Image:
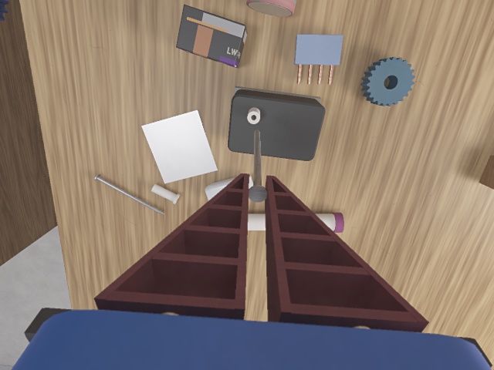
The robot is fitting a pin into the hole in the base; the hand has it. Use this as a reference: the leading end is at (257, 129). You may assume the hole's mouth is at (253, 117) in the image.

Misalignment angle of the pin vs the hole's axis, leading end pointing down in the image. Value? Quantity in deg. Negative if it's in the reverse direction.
-5

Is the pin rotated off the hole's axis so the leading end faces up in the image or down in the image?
up

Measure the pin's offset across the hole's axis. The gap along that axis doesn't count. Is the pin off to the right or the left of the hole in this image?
The right

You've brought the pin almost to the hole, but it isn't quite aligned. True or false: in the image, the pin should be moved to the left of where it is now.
True

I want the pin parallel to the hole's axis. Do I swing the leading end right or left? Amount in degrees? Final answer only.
right, 1 degree

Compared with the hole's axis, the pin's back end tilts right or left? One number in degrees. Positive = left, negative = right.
-1
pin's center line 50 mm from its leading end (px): (257, 169)
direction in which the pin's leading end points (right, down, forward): [0.03, -0.53, 0.85]

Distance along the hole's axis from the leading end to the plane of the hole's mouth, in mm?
Can't tell exactly from nearly end-on: about 16 to 36 mm. A look from the side would help.
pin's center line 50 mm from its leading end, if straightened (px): (254, 160)
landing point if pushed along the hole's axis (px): (257, 119)
